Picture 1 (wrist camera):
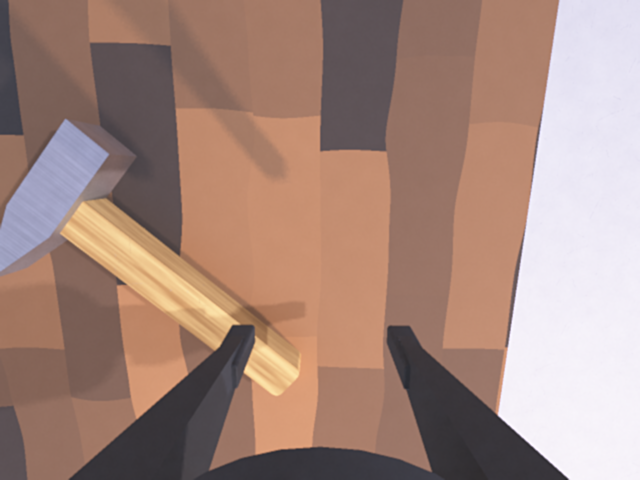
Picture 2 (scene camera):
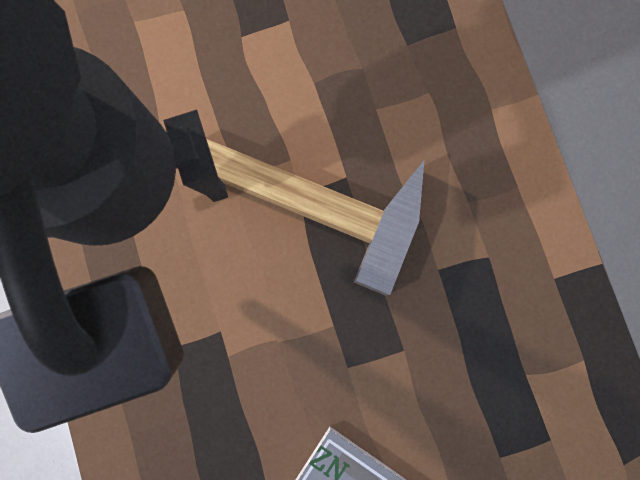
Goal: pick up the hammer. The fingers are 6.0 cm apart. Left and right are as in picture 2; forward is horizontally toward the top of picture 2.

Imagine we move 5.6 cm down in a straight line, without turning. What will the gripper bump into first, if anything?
The table
